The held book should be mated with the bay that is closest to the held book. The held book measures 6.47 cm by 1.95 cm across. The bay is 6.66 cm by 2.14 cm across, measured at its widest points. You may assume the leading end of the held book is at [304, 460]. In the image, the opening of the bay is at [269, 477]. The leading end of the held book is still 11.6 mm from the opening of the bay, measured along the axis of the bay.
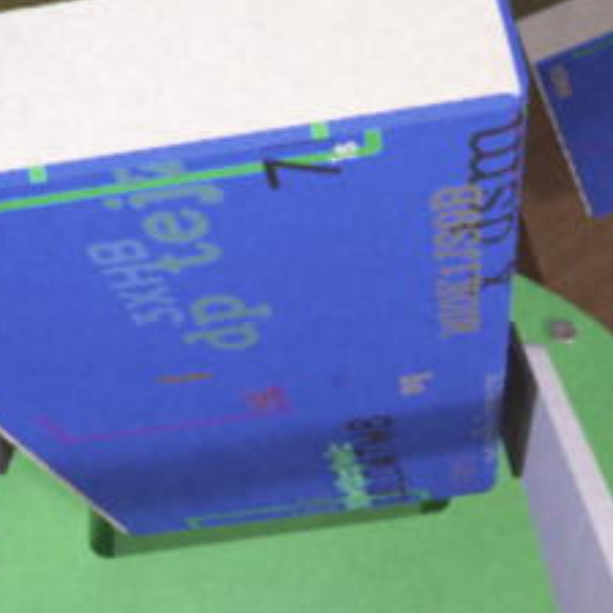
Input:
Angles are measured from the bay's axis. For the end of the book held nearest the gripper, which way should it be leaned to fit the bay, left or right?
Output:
right
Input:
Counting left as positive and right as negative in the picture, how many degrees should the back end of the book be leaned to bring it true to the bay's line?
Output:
-10.1°
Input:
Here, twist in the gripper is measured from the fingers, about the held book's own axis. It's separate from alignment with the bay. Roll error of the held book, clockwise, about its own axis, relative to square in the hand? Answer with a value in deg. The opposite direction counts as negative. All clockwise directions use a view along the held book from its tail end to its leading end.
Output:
-4.5
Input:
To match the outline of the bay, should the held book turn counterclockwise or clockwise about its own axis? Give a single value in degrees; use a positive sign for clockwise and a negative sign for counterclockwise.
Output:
-3.7
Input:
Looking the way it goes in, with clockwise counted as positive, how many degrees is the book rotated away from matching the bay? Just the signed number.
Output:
+3.7
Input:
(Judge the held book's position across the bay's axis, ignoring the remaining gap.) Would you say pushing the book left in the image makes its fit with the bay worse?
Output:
No
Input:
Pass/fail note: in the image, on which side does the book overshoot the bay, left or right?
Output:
Right
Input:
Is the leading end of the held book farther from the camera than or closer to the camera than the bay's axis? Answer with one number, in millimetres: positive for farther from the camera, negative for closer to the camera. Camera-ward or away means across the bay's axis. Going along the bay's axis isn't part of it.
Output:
-0.6
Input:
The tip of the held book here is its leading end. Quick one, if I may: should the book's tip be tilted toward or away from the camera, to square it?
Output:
Toward
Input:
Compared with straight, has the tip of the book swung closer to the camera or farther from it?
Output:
farther
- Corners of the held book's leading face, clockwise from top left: [128, 434], [477, 389], [496, 488], [126, 533]
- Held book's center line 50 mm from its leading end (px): [247, 339]
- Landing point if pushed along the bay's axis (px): [302, 481]
